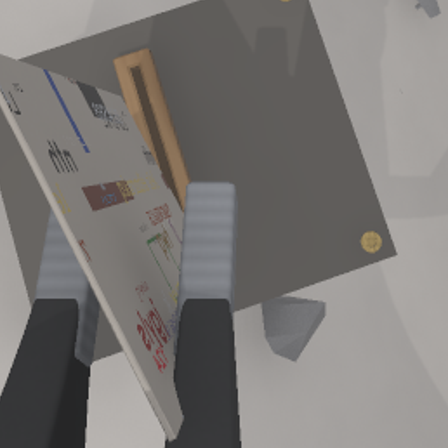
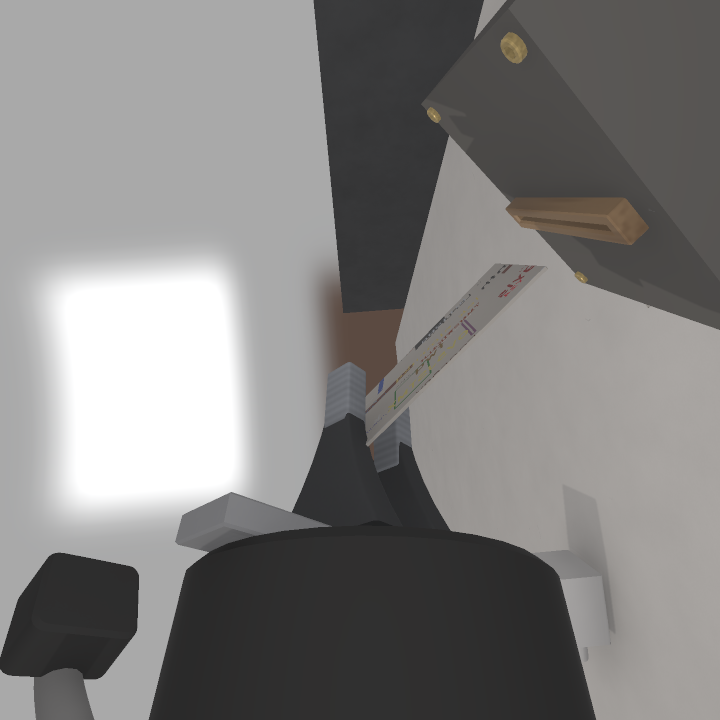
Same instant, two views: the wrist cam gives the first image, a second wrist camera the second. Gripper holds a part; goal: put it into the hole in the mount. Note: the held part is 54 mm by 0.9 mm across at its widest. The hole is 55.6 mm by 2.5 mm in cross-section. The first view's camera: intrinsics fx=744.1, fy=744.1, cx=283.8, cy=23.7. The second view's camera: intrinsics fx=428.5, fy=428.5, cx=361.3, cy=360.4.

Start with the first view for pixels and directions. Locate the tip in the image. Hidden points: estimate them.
[172, 196]

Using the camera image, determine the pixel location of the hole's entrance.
[164, 166]

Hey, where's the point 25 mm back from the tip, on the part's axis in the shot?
[154, 203]

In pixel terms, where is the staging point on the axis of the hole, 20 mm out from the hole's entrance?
[150, 168]

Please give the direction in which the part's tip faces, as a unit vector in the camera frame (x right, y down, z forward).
[0.00, 0.17, 0.99]

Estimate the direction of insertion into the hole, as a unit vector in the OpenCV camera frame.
[0.00, 0.17, 0.99]

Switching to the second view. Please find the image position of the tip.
[516, 265]

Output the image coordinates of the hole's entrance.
[554, 223]

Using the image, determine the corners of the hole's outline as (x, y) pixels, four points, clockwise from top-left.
[515, 216], [606, 226], [612, 234], [519, 221]

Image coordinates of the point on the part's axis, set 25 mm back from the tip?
[454, 328]

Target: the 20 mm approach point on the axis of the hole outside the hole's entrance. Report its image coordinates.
[504, 274]

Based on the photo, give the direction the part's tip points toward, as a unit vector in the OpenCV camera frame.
[0.67, -0.71, -0.23]

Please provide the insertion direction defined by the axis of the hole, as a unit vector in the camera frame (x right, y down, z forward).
[0.67, -0.71, -0.23]

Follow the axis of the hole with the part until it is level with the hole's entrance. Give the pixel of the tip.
[561, 219]

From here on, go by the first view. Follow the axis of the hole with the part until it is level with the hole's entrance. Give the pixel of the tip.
[181, 192]

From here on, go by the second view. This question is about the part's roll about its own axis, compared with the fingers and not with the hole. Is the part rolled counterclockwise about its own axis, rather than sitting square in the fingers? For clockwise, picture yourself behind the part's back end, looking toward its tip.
Yes

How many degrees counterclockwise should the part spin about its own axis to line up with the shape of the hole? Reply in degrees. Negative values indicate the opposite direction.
-11.2

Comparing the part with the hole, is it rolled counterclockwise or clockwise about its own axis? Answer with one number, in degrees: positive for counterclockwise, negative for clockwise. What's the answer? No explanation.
11.2

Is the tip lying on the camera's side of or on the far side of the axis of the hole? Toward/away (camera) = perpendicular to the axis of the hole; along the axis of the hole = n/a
Camera's side

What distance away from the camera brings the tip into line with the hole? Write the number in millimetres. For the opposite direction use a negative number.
8.2

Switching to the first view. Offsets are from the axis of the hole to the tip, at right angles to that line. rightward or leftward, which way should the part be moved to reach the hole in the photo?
leftward

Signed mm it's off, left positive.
-4.8 mm

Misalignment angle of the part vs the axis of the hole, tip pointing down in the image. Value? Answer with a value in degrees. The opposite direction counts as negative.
0.0
